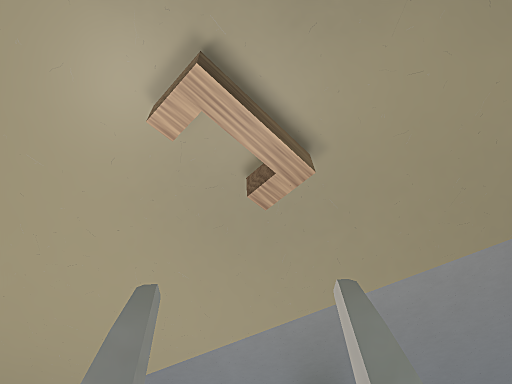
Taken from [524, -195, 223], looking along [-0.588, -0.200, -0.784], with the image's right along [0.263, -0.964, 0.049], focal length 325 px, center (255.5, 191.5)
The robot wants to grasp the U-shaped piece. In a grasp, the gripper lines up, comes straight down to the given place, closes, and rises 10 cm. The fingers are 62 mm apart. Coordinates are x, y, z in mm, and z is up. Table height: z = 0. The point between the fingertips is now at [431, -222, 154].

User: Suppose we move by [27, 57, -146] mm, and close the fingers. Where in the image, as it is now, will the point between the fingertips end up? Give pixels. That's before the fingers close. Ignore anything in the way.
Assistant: [163, 51]

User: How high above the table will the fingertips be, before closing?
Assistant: 8 mm

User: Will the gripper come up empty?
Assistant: Yes

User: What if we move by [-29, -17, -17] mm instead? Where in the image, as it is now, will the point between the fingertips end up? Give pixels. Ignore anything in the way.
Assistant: [266, 298]

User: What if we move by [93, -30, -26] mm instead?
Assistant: [441, 8]

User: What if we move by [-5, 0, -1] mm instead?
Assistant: [244, 292]
